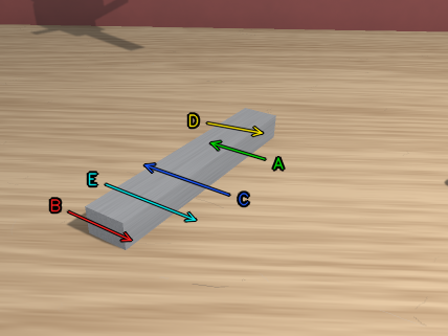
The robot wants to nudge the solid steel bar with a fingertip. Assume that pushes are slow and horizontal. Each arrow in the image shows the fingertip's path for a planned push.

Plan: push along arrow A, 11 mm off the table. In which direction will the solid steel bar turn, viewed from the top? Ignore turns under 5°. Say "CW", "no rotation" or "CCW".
CCW

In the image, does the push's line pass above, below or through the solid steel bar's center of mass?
Above it

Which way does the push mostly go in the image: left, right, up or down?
left

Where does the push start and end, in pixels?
From [264, 159] to [211, 143]
